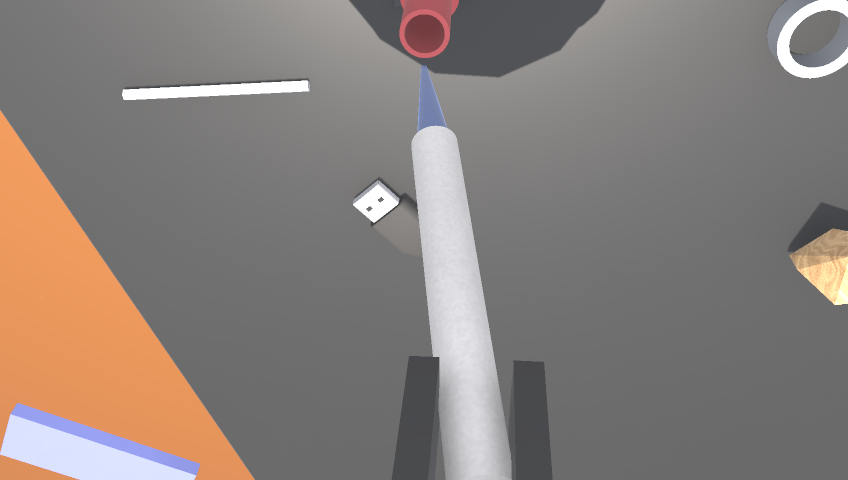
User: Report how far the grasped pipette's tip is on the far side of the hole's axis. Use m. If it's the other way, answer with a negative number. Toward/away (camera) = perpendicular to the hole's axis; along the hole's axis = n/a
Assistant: 0.0030
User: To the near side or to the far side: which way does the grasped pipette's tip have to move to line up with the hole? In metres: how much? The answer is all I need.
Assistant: Near side, 0.0030 m
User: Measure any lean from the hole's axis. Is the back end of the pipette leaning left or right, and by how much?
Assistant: Right, 8°
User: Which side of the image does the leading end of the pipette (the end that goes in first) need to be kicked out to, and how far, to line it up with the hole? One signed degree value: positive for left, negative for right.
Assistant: -8°
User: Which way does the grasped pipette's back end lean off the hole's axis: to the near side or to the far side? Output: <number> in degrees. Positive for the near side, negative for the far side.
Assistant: -9
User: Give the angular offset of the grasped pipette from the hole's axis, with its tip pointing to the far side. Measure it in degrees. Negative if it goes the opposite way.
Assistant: -9
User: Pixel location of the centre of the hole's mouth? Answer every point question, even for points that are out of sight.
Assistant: (424, 34)
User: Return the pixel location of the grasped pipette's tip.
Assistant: (423, 67)
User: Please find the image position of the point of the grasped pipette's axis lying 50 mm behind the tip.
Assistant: (445, 222)
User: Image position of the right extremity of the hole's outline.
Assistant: (444, 36)
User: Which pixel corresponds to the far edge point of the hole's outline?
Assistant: (422, 53)
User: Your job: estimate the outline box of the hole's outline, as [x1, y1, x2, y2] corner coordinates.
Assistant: [404, 14, 444, 53]
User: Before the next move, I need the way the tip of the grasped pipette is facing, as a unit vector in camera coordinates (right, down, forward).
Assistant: [-0.08, -0.71, 0.70]
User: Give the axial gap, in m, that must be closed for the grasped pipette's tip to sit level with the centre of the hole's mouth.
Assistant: 0.0123 m
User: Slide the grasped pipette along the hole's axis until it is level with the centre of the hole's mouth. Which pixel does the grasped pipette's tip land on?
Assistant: (426, 46)
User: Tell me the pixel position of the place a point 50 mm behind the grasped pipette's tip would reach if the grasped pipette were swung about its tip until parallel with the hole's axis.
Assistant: (409, 185)
